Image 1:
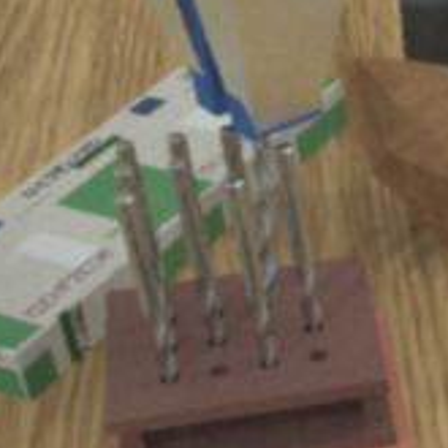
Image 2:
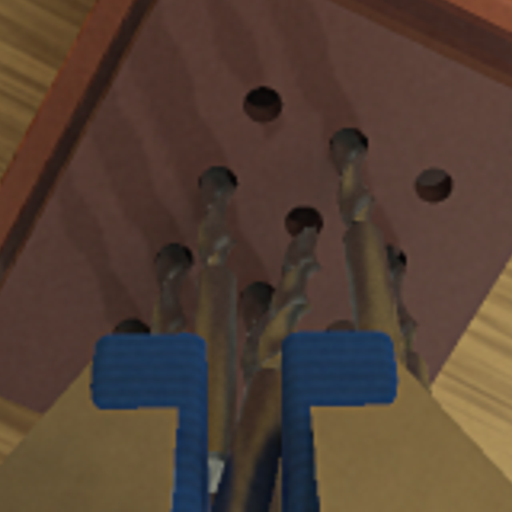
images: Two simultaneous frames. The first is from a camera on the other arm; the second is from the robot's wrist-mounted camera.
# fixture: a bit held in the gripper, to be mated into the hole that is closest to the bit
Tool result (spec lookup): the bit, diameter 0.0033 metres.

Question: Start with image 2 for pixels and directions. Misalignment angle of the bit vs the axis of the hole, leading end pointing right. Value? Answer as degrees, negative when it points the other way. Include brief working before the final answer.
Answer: Leading end at [307, 243]
30 mm back along its center line: [264, 413]
If it were straight, that would be at [329, 501]
The difference has a component of 57.1 px left
At about 15.31 px/mm, that's 57.1 / 15.31 = 3.7 mm
Its back end leans asin(3.7 / 30) = 7° that way, so its leading end points right
Answer: +7

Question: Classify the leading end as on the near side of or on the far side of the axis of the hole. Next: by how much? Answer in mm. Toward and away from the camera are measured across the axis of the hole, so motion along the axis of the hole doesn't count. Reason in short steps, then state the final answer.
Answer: Image 2: leading end at [307, 243], hole at [303, 223]
Image 1: leading end at [270, 299], hole at [265, 334]
Let g be the gap along the axis, d the offset away from image 2's camera, and s the offset to the right in image 2
s ≈ 0.2 mm
In image 2 it looks 1.7 mm out along the axis: 0.52 g + 0.85 d = 1.7
In image 1 it looks 6.0 mm out along the axis: 0.82 g - 0.29 d - 0.5 s = 6.0
Solving: g = 6.7 mm, d = -2.1 mm
Answer: Near side, 2.1 mm

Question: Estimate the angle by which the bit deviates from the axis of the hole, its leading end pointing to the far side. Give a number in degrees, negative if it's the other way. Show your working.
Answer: Leading end at [307, 243]
30 mm back along its center line: [264, 413]
If it were straight, that would be at [329, 501]
The difference has a component of 83.5 px to the near side
At about 13.17 px/mm, that's 83.5 / 13.17 = 6.3 mm
Its back end leans asin(6.3 / 30) = 12° that way, so its leading end points to the far side
Answer: +12
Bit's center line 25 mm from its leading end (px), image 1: [262, 160]
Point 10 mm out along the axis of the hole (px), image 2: [309, 289]
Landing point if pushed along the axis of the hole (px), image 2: [304, 201]
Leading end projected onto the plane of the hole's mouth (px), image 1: [275, 329]

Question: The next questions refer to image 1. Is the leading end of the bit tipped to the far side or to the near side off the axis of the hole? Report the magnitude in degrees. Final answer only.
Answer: Near side, 12 deg

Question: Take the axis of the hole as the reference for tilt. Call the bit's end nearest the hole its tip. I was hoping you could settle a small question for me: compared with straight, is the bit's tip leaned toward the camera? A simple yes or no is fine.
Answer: Yes
